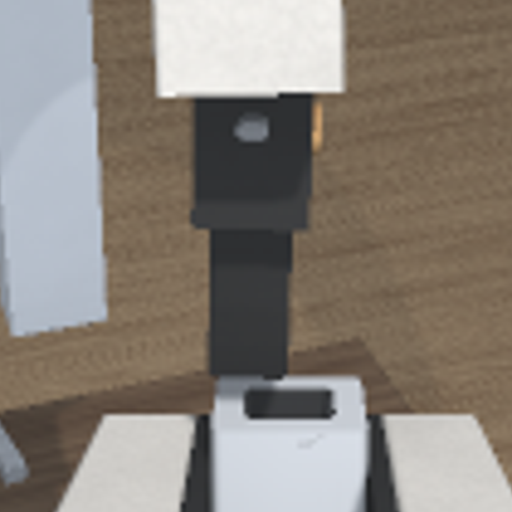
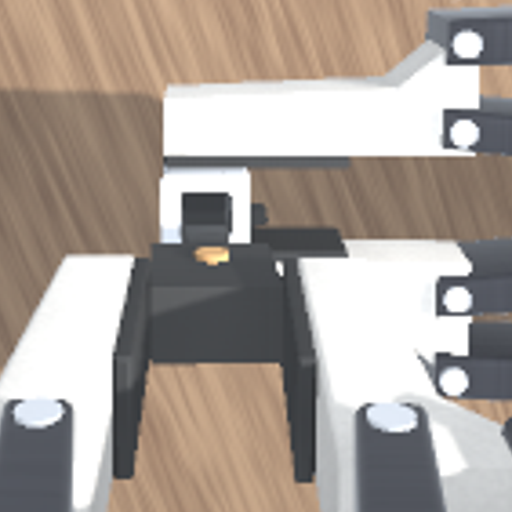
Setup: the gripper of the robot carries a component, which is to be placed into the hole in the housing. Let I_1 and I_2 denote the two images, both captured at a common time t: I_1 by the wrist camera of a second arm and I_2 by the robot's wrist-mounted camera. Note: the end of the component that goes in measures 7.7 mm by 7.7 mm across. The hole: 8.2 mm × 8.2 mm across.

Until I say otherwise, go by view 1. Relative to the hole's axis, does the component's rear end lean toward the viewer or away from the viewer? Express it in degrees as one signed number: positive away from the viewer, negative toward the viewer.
-2

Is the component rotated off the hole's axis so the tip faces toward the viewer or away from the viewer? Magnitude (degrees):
2 deg away

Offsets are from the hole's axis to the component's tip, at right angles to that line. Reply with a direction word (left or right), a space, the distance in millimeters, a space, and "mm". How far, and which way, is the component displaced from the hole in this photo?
left 4 mm

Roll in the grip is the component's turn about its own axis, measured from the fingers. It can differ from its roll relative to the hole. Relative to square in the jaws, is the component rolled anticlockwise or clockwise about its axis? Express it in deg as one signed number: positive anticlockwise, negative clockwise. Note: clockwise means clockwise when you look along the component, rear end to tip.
0

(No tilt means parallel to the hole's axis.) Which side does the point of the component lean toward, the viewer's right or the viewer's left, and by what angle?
The viewer's left, 2°
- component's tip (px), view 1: (248, 364)
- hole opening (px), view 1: (289, 402)
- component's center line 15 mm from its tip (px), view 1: (252, 217)
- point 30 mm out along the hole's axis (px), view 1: (289, 101)
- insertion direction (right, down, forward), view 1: [0.00, 0.98, 0.22]
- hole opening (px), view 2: (205, 216)
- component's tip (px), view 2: (204, 246)
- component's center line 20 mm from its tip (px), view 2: (210, 284)
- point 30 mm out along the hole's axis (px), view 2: (208, 277)
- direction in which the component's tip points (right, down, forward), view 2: [-0.04, -0.11, 0.99]
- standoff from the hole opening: 4 mm
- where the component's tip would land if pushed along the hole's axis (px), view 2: (204, 239)
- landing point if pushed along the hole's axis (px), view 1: (248, 402)

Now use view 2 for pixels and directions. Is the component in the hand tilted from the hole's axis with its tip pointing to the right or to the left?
left

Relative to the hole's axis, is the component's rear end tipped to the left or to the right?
right

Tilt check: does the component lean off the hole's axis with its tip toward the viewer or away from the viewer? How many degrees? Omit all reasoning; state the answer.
2 deg away

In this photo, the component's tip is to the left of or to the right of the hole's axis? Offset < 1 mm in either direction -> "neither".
neither
